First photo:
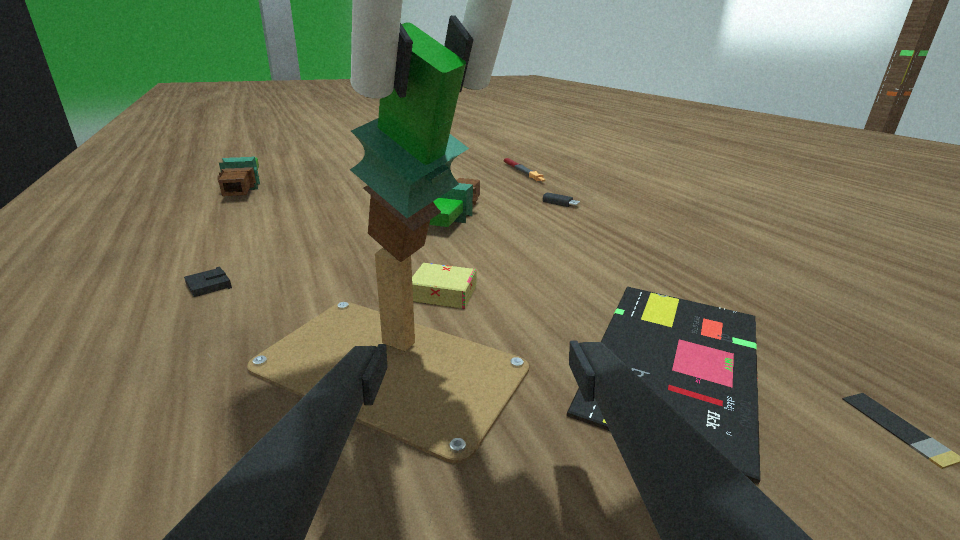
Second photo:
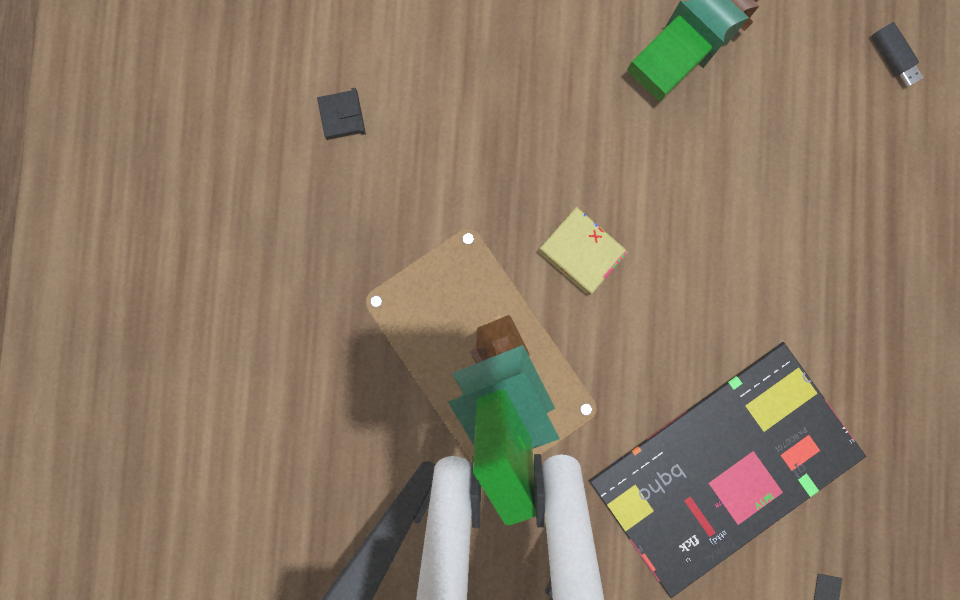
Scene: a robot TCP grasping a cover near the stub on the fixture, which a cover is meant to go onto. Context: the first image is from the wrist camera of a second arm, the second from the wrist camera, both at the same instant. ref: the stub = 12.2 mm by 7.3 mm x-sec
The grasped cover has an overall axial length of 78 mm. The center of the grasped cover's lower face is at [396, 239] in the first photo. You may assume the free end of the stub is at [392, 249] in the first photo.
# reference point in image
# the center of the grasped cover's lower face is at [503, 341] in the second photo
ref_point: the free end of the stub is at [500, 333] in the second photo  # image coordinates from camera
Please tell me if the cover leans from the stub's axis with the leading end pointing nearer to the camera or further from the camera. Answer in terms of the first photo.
Further
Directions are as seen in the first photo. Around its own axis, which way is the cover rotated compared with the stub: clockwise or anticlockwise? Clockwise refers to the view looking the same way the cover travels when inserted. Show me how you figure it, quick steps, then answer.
Across its leading end, its midline runs from [379, 224] to [413, 253]
Matched to the stub, that would run from [376, 226] to [415, 251]
So it's rolled about 9° clockwise
Answer: Clockwise
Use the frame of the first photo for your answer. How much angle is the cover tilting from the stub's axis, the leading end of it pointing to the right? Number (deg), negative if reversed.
-7
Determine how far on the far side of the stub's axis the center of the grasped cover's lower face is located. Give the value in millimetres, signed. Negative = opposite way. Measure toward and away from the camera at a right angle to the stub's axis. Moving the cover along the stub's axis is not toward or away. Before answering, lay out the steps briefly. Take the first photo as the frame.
Leading end at [396, 239], stub at [392, 249]
Gap along the axis ≈ 5.3 mm
Pushed straight on, it lands at [397, 251]
Its miss has a component of 2.7 px nearer to the camera
Scale that way ≈ 1.06 px/mm
Offset = 2.7 / 1.06 = 2.5 mm
Answer: -2.5
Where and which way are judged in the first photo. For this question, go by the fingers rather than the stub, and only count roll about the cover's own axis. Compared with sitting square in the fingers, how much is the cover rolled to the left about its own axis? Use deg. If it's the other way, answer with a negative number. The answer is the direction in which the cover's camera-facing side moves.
-23
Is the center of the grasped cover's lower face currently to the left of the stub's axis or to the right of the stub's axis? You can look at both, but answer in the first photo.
Right
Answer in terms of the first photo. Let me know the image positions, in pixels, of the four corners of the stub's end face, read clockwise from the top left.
[380, 248], [386, 245], [404, 250], [398, 253]
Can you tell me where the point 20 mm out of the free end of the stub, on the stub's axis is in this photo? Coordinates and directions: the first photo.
[389, 200]
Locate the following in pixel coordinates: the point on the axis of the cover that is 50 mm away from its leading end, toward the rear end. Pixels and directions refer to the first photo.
[412, 134]
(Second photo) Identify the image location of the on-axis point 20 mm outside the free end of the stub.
[502, 332]
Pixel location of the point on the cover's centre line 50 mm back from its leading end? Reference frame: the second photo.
[504, 424]
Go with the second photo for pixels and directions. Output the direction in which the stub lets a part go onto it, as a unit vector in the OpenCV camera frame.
[-0.01, 0.06, 1.00]
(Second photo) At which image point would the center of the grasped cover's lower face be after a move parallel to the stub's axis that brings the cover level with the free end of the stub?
[502, 341]
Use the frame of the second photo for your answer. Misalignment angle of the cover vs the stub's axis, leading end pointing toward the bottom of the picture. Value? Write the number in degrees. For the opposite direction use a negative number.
-29
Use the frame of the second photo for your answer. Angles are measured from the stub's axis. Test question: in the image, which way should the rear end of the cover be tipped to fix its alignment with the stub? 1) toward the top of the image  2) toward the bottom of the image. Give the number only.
1
